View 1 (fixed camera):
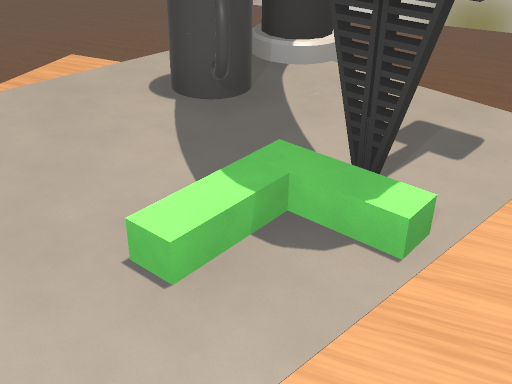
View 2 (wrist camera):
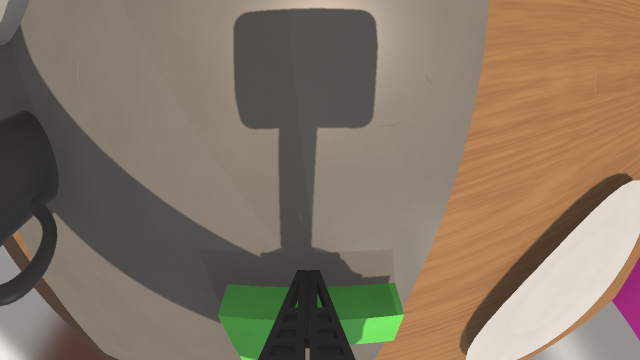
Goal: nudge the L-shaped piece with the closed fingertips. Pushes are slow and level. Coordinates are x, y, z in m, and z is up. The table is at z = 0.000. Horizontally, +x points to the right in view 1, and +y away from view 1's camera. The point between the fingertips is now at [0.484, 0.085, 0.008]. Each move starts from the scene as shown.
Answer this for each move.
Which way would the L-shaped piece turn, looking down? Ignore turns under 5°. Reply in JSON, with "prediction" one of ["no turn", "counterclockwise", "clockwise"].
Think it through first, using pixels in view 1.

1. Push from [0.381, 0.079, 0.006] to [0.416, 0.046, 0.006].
Center of mass: [280, 202]
Path: [182, 182] to [245, 214]
Looking along the push, its line passes 0.015 m right of the center of mass.
Pushing on the right turns it counterclockwise.
Answer: {"prediction": "counterclockwise"}

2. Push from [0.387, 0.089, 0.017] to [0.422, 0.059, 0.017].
Center of mass: [280, 202]
Path: [194, 157] to [256, 183]
The line of the push goes through the center of mass.
That leaves almost no lever to turn it.
Answer: {"prediction": "no turn"}

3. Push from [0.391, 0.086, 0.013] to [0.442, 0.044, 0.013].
Center of mass: [280, 202]
Path: [202, 166] to [295, 205]
Looking along the push, its line passes 0.001 m left of the center of mass.
That leaves almost no lever to turn it.
Answer: {"prediction": "no turn"}

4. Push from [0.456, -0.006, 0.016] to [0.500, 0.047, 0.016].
Center of mass: [280, 202]
Path: [337, 261] to [410, 200]
Looking along the push, its line passes 0.052 m right of the center of mass.
Pushing on the right turns it counterclockwise.
Answer: {"prediction": "counterclockwise"}

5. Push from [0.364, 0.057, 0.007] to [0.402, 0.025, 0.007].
Center of mass: [280, 202]
Path: [145, 201] to [215, 236]
Looking along the push, its line passes 0.039 m right of the center of mass.
Pushing on the right turns it counterclockwise.
Answer: {"prediction": "counterclockwise"}

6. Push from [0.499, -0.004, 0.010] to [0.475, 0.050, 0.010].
Center of mass: [280, 202]
Path: [433, 271] to [360, 206]
Looking along the push, its line passes 0.038 m right of the center of mass.
Pushing on the right turns it counterclockwise.
Answer: {"prediction": "counterclockwise"}
